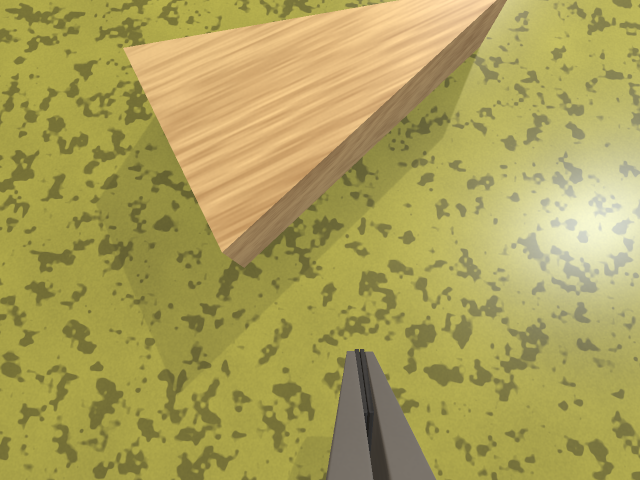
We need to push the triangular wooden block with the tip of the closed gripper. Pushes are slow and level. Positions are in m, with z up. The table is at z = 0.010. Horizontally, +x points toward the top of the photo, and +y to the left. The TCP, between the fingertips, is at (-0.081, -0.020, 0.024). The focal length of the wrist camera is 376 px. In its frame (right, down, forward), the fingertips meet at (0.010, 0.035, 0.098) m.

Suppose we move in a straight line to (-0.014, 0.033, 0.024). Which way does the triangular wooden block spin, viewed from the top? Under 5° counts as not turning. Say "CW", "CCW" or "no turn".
CW

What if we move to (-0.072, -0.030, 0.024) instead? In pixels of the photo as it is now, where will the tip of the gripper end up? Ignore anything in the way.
(392, 336)
